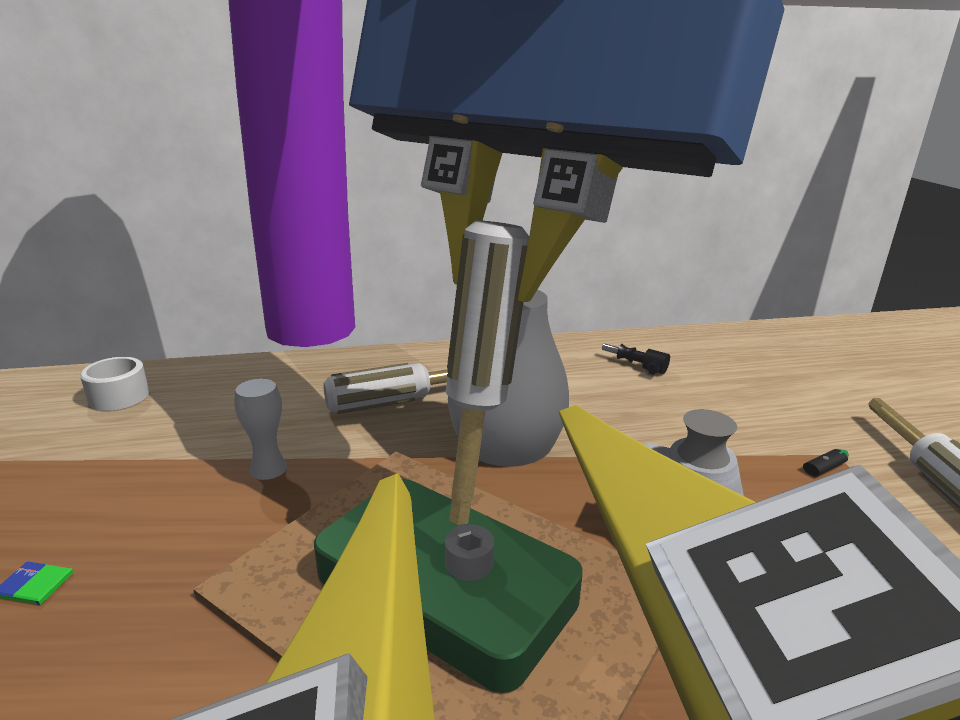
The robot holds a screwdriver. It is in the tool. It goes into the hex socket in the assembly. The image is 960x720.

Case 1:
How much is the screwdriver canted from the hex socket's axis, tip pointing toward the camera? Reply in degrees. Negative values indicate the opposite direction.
9
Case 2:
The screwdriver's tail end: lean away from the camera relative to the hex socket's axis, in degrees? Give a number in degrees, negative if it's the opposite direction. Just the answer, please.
9
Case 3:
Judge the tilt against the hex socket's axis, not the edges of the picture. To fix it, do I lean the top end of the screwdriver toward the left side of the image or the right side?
Left side
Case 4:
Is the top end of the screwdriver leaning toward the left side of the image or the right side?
Right side
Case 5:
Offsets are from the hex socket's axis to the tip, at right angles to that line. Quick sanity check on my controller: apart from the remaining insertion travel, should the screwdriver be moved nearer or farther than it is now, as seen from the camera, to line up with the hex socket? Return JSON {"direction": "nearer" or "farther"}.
{"direction": "nearer"}
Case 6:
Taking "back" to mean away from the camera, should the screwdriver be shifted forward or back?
forward
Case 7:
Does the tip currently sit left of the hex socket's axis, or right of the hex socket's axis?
Left
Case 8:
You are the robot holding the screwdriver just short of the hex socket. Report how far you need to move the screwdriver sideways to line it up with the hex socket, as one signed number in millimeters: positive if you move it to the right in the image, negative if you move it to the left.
+4 mm
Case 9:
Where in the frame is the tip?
(459, 520)
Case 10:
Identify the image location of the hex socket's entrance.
(469, 540)
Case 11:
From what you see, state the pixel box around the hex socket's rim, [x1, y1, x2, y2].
[458, 532, 480, 548]
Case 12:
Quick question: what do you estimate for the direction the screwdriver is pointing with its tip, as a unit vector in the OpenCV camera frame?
[-0.13, 0.95, 0.28]
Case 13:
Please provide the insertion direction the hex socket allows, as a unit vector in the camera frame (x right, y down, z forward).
[-0.02, 0.90, 0.44]
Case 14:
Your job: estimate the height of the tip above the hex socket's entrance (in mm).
7 mm
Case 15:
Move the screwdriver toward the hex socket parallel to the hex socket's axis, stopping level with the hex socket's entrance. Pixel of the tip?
(459, 535)
